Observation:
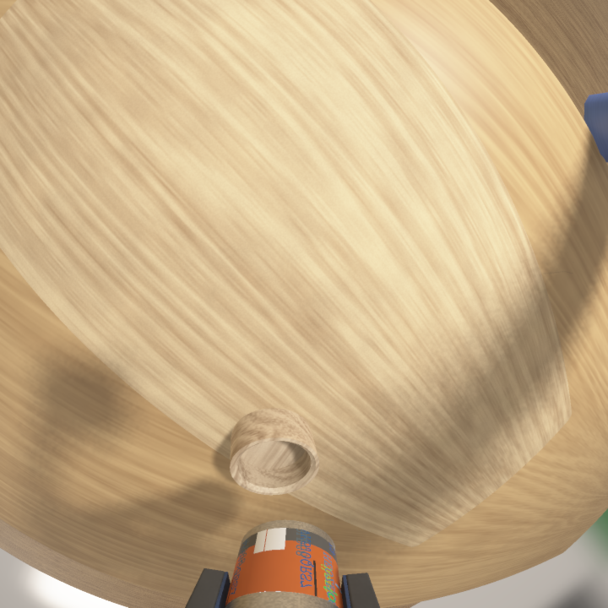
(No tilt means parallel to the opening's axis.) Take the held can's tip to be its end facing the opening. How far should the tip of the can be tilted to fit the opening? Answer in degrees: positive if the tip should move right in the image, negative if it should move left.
-8°

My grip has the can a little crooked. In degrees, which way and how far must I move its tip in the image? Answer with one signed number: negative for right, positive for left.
8°

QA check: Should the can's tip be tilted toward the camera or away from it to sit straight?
The tip should be tilted 19° toward the camera.

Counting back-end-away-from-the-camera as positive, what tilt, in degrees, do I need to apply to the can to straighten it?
19 degrees

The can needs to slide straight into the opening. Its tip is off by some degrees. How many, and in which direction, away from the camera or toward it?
19 degrees, away from the camera.

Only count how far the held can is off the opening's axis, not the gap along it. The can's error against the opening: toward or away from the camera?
Toward

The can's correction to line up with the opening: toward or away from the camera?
Away

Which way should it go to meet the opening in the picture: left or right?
Left

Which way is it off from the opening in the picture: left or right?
Right
